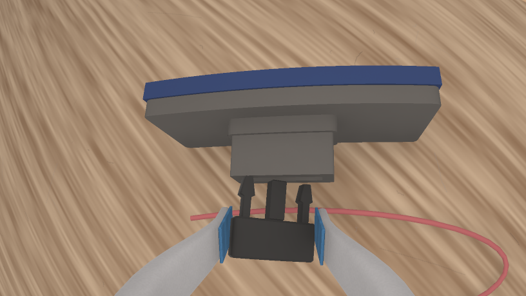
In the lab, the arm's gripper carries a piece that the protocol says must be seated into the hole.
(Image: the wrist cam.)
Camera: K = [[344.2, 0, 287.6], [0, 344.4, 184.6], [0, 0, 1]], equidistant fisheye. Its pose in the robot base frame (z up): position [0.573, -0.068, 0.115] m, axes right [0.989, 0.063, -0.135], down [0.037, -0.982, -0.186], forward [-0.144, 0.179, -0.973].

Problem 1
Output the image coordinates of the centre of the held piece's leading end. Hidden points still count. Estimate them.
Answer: [277, 181]
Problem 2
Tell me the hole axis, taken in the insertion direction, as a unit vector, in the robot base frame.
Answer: [-0.05, 1.00, 0.00]
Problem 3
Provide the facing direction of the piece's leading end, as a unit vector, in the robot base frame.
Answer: [0.00, 1.00, -0.01]
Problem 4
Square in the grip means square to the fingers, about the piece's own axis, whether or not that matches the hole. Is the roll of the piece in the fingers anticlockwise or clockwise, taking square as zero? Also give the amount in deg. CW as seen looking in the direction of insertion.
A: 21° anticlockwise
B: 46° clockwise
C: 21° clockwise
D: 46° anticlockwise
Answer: C
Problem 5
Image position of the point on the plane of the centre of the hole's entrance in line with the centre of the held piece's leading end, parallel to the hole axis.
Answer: [277, 179]
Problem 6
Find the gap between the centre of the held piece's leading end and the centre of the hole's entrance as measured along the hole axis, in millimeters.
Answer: 1.1
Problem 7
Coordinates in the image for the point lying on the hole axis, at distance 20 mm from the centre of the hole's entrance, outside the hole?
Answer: [282, 221]
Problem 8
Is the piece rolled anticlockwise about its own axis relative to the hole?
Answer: no
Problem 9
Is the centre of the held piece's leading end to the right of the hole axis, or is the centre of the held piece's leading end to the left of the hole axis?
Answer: left
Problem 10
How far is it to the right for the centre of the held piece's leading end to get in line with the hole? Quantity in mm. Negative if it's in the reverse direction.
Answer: 3.0
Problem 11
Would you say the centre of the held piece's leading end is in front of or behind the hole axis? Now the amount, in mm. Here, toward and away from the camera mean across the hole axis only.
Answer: Hard to tell from this view: probably between 4.0 mm in front and 7.0 mm behind. A closer look or another angle would help.
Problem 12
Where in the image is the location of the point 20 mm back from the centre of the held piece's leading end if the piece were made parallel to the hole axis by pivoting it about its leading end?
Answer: [276, 223]
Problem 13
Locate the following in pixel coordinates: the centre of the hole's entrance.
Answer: [283, 179]
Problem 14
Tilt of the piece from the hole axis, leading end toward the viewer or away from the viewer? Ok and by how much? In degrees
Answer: 0°
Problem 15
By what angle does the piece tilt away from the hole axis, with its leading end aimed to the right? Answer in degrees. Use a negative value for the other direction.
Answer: 3
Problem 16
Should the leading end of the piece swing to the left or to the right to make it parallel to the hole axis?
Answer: left
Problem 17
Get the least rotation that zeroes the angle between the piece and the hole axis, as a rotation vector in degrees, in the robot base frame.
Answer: [0, 0, 3]
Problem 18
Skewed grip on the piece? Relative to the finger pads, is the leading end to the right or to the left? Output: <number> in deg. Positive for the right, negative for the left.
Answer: 3
